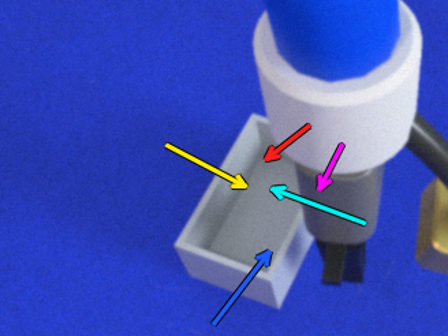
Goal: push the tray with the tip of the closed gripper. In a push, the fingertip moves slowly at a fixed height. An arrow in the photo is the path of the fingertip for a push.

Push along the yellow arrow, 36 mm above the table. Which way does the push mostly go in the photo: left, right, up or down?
right

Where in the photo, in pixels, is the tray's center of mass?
(266, 212)

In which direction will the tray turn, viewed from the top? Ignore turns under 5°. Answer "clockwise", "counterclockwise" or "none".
none
